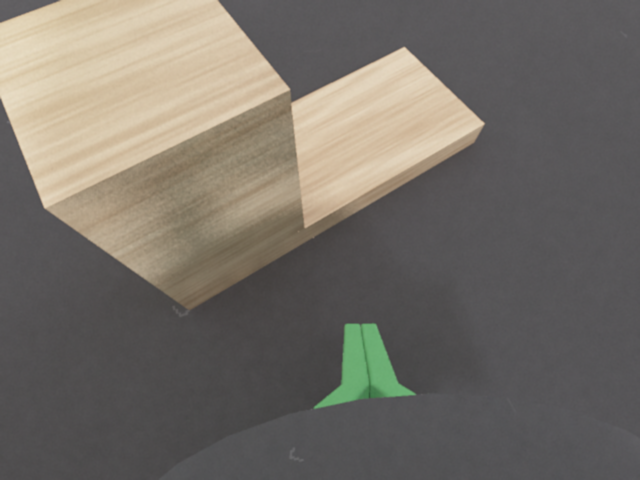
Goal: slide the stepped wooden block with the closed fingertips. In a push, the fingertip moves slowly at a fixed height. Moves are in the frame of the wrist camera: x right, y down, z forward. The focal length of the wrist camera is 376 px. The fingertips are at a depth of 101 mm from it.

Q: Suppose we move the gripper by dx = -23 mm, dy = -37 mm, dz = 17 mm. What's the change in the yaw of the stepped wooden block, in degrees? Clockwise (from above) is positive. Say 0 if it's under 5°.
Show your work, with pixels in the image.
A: The push goes from [360, 338] to [280, 206].
In the image, it goes mostly up.
The center of mass is at [232, 157]. Projected to the push's height, it's at [242, 182].
The push's line passes right of the center of mass.
Pushing up, right of the center of mass, turns it counterclockwise.
Answer: -6

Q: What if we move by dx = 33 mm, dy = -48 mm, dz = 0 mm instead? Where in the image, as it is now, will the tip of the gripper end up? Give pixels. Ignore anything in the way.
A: [483, 161]

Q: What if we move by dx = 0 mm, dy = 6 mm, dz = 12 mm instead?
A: [355, 348]
